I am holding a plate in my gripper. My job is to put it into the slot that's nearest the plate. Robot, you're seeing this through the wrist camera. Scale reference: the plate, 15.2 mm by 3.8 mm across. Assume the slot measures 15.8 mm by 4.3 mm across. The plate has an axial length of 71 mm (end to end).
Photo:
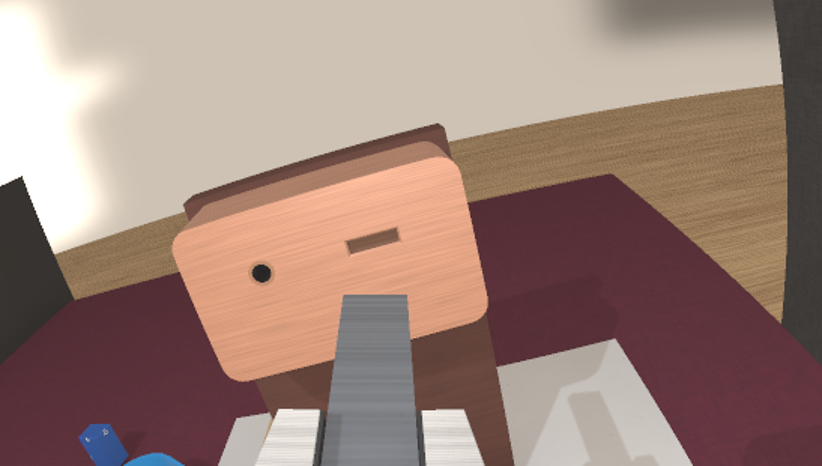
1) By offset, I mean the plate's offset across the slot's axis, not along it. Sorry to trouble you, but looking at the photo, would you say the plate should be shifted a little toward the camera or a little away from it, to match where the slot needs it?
toward
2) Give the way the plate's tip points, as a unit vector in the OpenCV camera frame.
[-0.01, -0.47, 0.89]
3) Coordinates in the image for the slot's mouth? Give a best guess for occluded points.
[373, 242]
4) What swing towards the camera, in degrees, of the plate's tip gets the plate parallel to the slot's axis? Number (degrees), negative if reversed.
-4
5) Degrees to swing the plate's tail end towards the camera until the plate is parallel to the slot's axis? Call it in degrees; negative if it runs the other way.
4
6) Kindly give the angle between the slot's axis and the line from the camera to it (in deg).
19°
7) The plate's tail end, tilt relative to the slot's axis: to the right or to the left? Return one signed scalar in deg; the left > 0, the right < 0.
4
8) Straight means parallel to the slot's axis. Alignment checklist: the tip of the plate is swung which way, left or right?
right
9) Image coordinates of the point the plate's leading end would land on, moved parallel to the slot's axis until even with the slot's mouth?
[369, 246]
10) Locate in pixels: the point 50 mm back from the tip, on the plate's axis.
[370, 448]
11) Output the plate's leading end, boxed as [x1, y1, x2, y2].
[343, 293, 407, 307]
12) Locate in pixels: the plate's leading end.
[375, 300]
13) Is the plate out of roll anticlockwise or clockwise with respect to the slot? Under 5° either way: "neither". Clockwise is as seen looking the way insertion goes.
clockwise
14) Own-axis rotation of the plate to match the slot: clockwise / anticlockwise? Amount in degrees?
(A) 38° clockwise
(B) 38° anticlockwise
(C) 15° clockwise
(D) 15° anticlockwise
D
